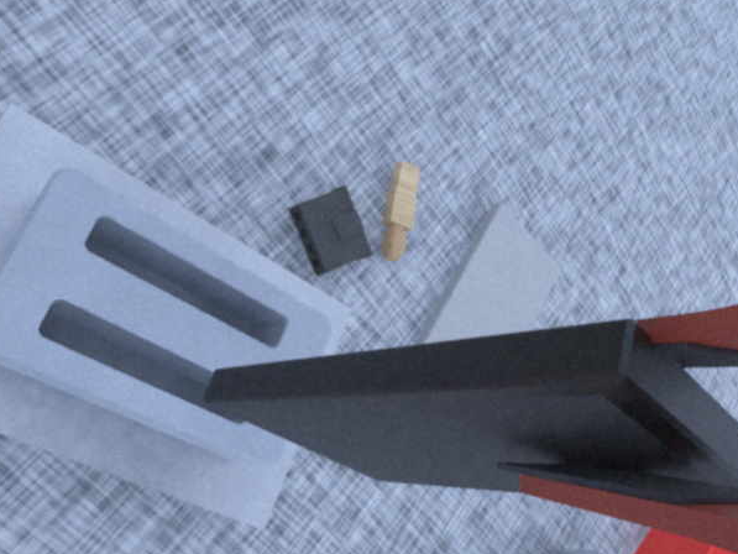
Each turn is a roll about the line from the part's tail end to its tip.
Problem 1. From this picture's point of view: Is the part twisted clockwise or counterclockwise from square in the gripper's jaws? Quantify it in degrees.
Clockwise, 20 degrees
